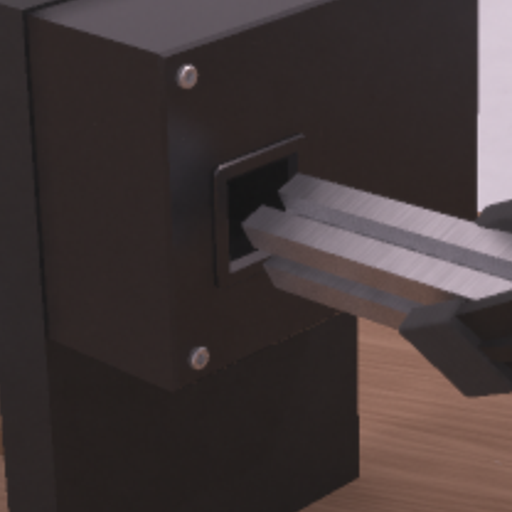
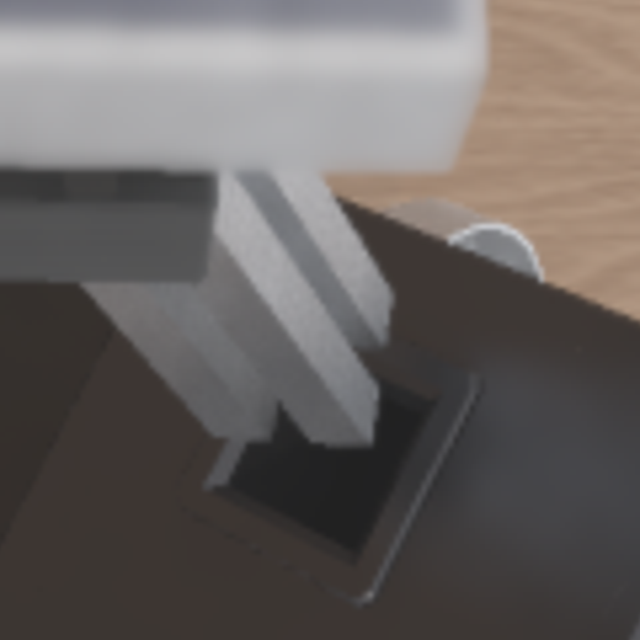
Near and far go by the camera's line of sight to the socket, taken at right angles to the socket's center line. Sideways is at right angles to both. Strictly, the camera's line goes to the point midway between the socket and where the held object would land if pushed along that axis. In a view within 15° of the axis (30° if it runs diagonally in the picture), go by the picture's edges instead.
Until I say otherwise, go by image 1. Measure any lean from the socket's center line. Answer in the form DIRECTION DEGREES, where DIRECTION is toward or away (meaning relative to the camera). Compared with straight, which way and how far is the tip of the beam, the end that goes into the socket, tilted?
away 11
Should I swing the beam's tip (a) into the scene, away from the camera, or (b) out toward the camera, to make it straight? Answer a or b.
b
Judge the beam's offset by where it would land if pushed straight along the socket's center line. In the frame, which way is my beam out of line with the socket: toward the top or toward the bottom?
bottom
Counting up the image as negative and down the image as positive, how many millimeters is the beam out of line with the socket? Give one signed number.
+1.8 mm
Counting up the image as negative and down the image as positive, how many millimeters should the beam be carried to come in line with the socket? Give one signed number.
-1.8 mm
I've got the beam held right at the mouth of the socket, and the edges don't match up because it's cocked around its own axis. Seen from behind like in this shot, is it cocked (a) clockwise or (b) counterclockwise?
b
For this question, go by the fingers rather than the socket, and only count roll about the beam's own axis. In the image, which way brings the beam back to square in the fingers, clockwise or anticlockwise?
anticlockwise
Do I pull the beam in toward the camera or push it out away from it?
Push it out away from the camera, 4.7 mm.
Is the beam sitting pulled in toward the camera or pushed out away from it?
Pulled in toward the camera, 4.7 mm.
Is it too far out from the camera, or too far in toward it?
Too far in toward the camera, 4.7 mm.
